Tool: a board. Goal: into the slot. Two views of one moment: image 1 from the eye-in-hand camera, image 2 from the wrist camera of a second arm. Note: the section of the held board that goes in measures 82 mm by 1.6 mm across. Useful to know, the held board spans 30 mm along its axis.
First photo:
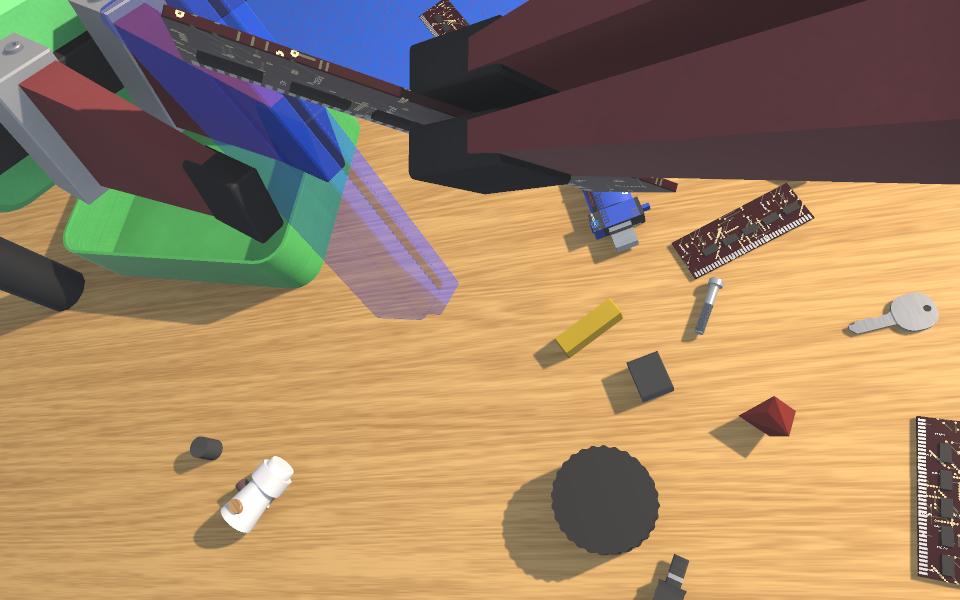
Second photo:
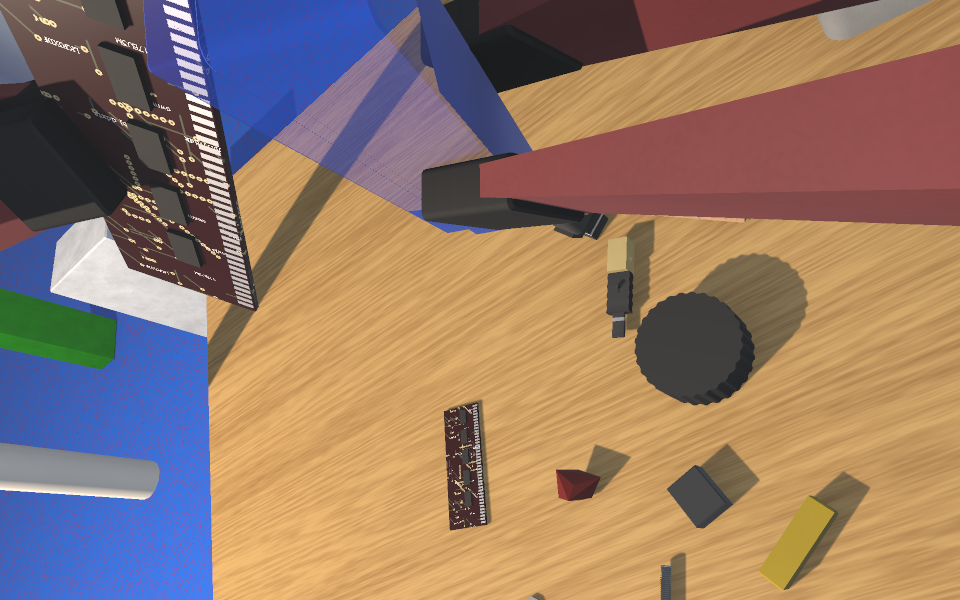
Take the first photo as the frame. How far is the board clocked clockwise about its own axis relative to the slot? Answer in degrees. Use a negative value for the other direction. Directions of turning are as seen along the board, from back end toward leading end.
-31
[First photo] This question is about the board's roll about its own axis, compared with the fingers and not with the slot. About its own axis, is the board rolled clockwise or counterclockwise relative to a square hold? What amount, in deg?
12° clockwise
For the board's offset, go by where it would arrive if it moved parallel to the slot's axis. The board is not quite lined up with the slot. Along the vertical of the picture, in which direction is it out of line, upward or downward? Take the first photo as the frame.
Upward
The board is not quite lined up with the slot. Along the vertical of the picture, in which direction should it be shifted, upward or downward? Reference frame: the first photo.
Downward
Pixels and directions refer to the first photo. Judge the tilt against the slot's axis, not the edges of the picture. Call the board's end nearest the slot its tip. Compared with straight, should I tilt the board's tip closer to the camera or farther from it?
Closer to the camera.
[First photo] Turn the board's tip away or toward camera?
toward
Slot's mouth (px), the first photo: [343, 163]
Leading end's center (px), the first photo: [412, 130]
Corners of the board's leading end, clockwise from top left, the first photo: [197, 56], [584, 182], [582, 189], [195, 65]
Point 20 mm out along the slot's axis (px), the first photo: [408, 151]
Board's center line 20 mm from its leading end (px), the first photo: [441, 120]
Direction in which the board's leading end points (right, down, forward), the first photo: [-0.34, -0.16, 0.93]
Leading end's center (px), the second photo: [233, 188]
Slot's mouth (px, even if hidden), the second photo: [356, 154]
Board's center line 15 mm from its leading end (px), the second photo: [148, 159]
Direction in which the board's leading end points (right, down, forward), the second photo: [0.94, 0.33, 0.02]
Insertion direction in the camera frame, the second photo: [0.96, -0.15, -0.25]
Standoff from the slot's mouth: 22 mm
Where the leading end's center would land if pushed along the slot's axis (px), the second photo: [350, 162]
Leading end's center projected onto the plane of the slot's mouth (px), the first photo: [341, 147]
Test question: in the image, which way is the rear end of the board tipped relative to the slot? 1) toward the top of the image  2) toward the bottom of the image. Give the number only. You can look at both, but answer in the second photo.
1
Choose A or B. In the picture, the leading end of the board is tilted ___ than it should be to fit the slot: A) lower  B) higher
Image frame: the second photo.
A
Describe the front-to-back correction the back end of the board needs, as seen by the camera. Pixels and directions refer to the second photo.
Leaning away from the camera
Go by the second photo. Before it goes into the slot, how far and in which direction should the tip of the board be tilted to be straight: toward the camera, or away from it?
7° toward the camera
